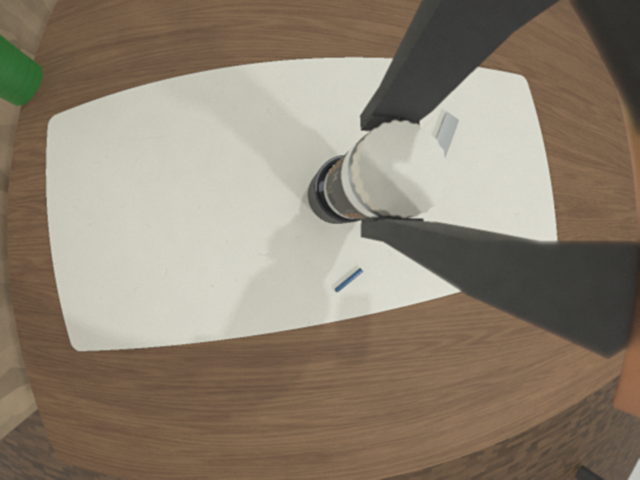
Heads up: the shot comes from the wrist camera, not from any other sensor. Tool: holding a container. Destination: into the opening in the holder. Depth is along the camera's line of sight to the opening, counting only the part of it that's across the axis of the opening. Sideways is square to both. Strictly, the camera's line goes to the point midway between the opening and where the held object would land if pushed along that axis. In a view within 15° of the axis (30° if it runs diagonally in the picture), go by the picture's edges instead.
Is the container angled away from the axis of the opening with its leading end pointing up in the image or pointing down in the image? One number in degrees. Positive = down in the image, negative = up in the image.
-1
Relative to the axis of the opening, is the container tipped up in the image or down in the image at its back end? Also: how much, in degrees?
1 degree down
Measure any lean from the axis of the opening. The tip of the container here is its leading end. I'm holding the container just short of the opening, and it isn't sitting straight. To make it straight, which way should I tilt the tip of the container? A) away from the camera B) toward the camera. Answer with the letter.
B
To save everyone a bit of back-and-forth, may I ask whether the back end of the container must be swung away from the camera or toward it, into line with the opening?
Away
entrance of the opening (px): (348, 188)
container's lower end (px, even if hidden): (353, 188)
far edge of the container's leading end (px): (376, 176)
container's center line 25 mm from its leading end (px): (362, 185)
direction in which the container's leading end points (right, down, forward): [-0.12, -0.07, 0.99]
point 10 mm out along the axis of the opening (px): (352, 186)
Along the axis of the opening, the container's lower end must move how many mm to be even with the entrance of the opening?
Unclear from this far: about 5 to 29 mm. A closer look would help.
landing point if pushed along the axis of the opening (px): (349, 191)
